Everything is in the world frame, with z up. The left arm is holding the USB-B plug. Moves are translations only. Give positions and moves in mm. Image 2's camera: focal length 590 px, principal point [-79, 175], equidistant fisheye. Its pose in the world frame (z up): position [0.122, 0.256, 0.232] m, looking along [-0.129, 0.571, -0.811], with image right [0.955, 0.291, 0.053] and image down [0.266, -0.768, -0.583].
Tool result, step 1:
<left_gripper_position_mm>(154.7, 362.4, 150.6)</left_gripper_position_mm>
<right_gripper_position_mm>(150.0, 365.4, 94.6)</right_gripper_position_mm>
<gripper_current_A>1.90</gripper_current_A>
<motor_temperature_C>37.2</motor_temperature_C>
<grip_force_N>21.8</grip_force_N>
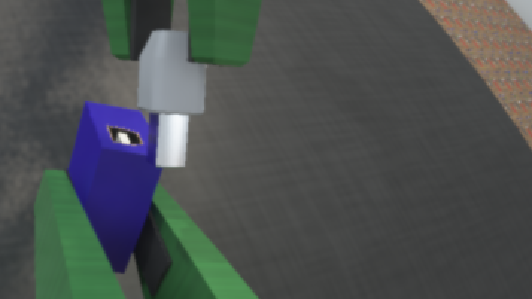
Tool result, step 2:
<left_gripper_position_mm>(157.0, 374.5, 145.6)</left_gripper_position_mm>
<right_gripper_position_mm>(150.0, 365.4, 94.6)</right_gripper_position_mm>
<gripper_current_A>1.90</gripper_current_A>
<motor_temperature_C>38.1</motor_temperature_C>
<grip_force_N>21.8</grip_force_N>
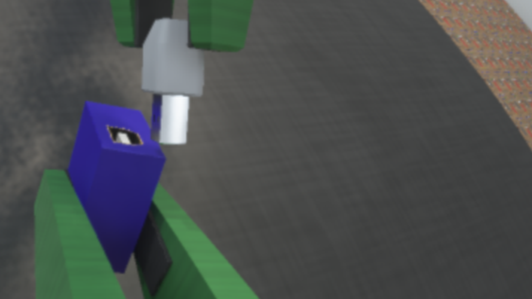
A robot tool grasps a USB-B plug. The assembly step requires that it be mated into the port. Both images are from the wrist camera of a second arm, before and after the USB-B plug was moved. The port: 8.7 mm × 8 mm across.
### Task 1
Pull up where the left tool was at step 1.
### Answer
(154.7, 362.4, 150.6)
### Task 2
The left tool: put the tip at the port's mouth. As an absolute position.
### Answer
(147.5, 379.4, 138.3)
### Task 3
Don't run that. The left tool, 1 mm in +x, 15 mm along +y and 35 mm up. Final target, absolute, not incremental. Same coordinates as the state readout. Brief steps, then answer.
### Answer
Now at (157.0, 374.5, 145.6)
Move by (1.0, 15.0, 35.0)
x: 157.0 + 1.0 = 158.0
y: 374.5 + 15.0 = 389.5
z: 145.6 + 35.0 = 180.6
Answer: (158.0, 389.5, 180.6)
